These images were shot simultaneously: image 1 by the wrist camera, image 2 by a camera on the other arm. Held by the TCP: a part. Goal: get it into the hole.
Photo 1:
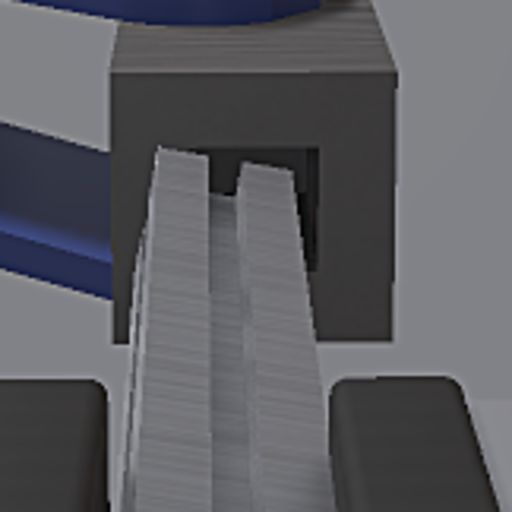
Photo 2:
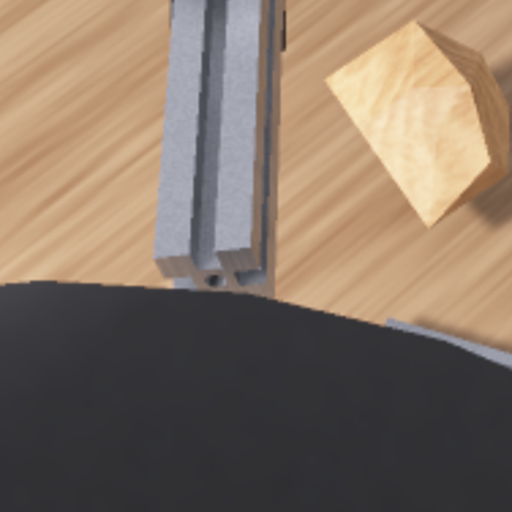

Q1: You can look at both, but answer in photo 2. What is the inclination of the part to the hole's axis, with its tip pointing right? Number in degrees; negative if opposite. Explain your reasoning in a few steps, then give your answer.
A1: Tip at (215,281)
30 mm back along its center line: (227,63)
If it were straight, that would be at (219,62)
The difference has a component of 7.8 px right
At about 8.96 px/mm, that's 7.8 / 8.96 = 0.9 mm
Its tail end leans asin(0.9 / 30) = 2° that way, so its tip points left
=> -2
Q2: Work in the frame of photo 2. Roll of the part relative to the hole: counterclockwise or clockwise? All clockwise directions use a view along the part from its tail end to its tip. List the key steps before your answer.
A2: Across its tip, its midline runs from (168,286) to (263,276)
Matched to the hole, that would run from (166,281) to (264,281)
So it's rolled about 11° clockwise
=> Clockwise
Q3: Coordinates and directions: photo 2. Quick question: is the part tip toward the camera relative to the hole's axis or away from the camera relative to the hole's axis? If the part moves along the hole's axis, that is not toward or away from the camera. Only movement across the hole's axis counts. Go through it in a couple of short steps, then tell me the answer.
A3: Photo 2: tip at (215,281), hole at (244,385)
Photo 1: tip at (212,221), hole at (253,209)
Let g be the gap along the axis, d the offset away from photo 2's camera, and s the offset to the right in photo 2
s ≈ -3.0 mm
In photo 2 it looks 10.6 mm out along the axis: 0.86 g - 0.51 d - 0.01 s = 10.6
In photo 1 it looks -3.1 mm across the axis (right is positive): 1.0 d + 0.02 s = -3.1
Solving: g = 10.5 mm, d = -3.0 mm
=> Toward
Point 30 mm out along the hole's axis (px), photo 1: (263,362)
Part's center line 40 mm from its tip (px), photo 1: (217,489)
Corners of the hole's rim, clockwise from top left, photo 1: (187,147), (318,147), (317,271), (188,272)
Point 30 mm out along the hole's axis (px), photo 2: (245,153)
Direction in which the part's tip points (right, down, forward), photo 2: [0.03, 0.88, -0.48]
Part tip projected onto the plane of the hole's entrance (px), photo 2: (213,369)
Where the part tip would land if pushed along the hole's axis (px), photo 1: (212,177)
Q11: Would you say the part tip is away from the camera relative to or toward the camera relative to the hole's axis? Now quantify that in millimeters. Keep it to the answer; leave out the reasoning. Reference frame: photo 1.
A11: Toward, 2.8 mm
